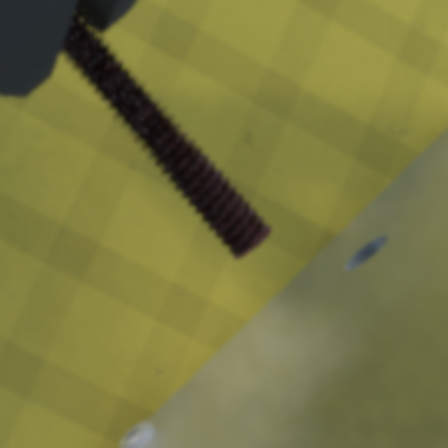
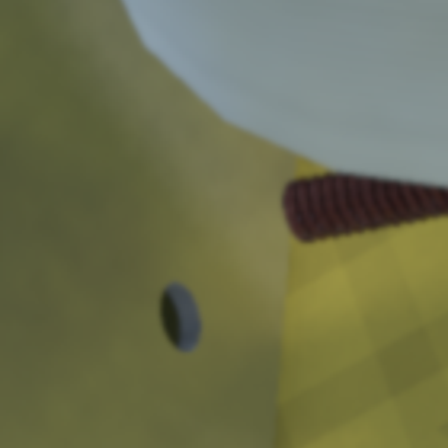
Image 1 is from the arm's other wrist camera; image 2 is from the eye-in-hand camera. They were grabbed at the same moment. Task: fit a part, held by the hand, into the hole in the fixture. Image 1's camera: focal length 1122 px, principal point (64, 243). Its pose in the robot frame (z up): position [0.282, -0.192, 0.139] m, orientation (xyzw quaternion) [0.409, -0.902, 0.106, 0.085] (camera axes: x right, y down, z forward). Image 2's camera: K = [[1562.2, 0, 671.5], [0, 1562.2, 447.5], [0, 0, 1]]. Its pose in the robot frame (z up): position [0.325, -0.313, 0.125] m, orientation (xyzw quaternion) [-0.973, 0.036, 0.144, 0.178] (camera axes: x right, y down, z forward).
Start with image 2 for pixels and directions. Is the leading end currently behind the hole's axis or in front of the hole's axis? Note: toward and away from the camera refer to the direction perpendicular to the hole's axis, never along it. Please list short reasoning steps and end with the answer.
Image 2: leading end at (297, 212), hole at (180, 317)
Image 1: leading end at (253, 244), hole at (366, 252)
Let g be the gap along the axis, d the offset away from image 2's camera, and s the offset downward in image 2
s ≈ -7.4 mm
In image 2 it looks 11.7 mm out along the axis: 0.85 g + 0.53 d + 0.02 s = 11.7
In image 1 it looks -9.4 mm across the axis (right is positive): -0.85 d + 0.53 s = -9.4
Solving: g = 9.9 mm, d = 6.4 mm
=> behind
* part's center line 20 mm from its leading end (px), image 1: (143, 117)
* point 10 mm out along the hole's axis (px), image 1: (313, 189)
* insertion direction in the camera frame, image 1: [0.65, 0.76, 0.07]
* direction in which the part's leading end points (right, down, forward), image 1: [0.66, 0.75, 0.07]
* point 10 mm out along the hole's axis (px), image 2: (281, 300)
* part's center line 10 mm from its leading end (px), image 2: (398, 192)
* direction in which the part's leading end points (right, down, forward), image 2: [-0.95, 0.13, 0.27]
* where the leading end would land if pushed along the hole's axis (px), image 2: (201, 229)
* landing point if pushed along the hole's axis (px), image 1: (306, 306)
